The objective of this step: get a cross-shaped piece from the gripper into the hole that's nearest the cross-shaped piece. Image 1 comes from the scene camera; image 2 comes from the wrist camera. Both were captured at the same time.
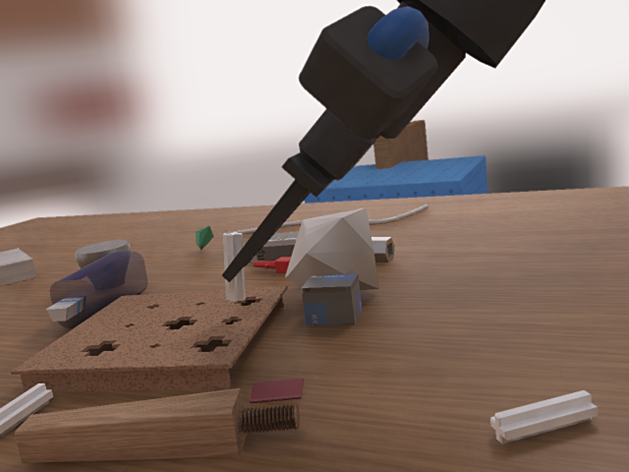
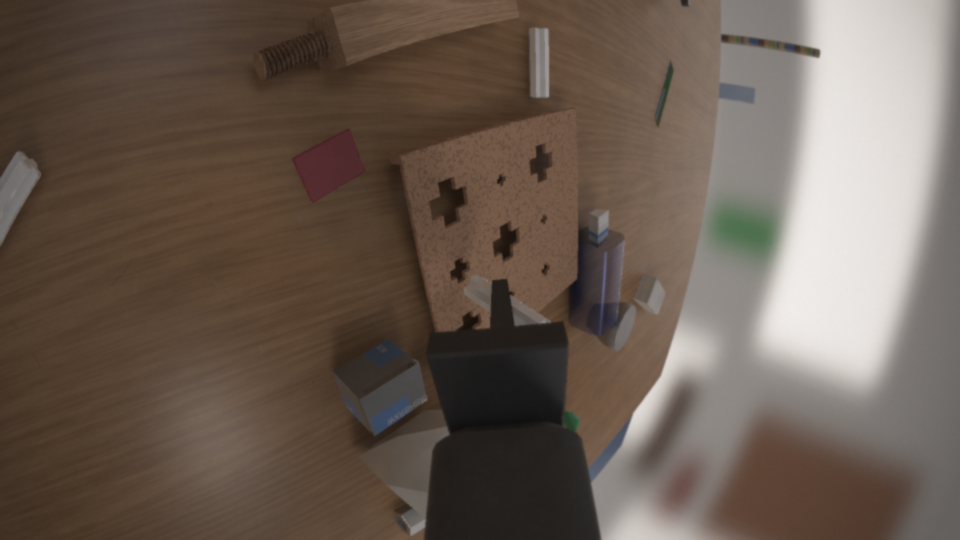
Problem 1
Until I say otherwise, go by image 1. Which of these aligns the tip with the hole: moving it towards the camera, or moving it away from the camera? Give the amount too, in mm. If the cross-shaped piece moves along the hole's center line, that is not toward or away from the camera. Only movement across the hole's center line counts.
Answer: 0.0 mm
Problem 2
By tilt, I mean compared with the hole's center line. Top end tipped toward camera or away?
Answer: away
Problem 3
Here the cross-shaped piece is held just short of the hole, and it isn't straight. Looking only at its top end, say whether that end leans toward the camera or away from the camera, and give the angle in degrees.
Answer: Away from the camera, 6.3°
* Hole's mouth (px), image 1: (231, 320)
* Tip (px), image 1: (235, 300)
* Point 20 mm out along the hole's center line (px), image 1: (226, 287)
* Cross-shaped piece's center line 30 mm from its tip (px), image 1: (233, 248)
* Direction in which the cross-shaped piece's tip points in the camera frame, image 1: [0.04, 1.00, 0.09]
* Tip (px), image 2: (472, 285)
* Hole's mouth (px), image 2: (460, 270)
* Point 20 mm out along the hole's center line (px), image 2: (493, 284)
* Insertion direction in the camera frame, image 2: [-0.72, -0.29, 0.62]
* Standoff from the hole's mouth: 11.5 mm
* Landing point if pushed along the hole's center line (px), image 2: (454, 277)
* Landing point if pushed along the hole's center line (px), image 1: (238, 319)
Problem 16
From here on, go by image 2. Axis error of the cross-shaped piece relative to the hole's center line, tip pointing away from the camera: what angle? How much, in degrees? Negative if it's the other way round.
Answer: -3.0
